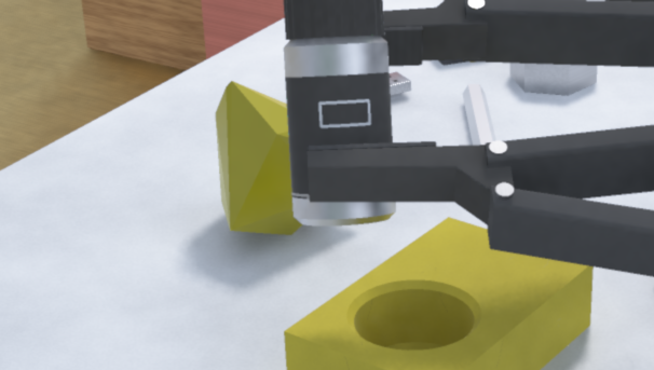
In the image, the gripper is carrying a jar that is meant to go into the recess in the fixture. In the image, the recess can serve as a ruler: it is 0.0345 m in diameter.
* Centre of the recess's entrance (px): (414, 313)
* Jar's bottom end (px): (345, 220)
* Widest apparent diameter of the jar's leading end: 88 px
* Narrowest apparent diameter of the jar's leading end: 9 px
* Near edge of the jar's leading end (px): (344, 225)
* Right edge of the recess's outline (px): (474, 311)
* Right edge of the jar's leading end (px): (389, 218)
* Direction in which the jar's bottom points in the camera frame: [0.05, 0.99, 0.13]
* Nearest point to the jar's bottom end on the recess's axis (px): (412, 218)
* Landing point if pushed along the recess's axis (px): (349, 315)
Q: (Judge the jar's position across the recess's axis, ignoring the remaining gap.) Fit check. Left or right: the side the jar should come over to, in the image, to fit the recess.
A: Right
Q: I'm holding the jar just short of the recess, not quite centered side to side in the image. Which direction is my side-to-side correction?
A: Rightward.
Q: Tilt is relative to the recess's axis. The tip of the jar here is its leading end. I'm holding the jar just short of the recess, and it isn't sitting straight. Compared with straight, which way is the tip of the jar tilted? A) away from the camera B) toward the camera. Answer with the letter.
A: B
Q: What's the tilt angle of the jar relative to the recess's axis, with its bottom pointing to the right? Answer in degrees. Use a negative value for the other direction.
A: +1
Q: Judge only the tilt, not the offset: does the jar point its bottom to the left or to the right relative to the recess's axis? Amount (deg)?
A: 1° right
